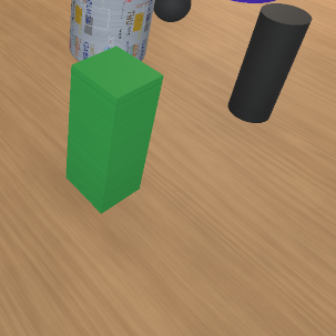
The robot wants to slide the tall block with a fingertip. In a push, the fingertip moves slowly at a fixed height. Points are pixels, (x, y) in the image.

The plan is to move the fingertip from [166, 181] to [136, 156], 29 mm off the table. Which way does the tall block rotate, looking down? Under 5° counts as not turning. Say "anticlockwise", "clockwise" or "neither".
anticlockwise
